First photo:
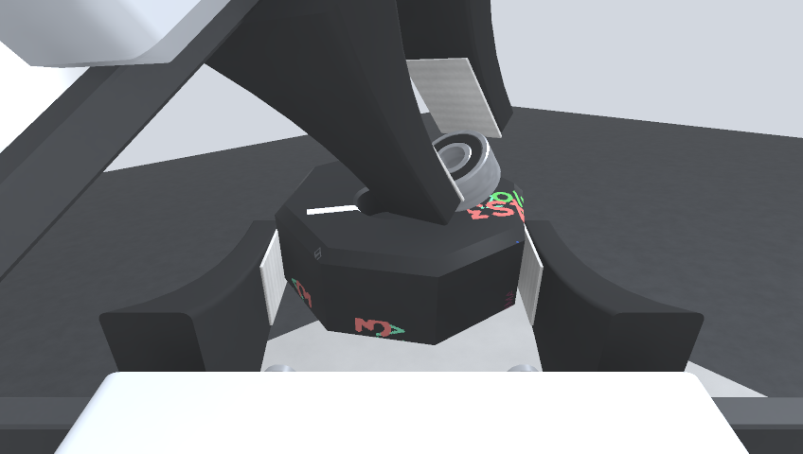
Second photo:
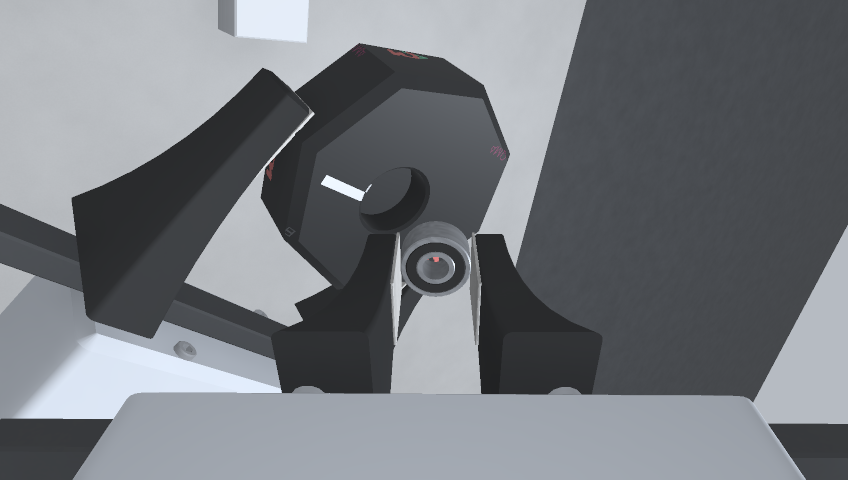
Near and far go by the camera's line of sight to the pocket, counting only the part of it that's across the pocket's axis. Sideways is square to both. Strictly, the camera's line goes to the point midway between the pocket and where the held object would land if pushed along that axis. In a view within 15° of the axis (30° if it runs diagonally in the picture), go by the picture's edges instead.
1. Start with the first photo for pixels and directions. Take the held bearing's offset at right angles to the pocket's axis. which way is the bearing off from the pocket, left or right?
right
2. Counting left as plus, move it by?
16.4 mm
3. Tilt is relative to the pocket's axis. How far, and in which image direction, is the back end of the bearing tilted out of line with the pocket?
26° to the left
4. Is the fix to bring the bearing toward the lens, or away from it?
Away from the lens, 1.2 mm.
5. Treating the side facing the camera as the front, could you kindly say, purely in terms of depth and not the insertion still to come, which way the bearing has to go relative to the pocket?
Toward the back
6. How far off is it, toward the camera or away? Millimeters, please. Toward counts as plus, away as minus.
+1.2 mm
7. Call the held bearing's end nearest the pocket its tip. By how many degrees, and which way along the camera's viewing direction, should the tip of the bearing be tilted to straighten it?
20° toward the camera
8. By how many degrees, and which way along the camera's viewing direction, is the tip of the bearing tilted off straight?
20° away from the camera
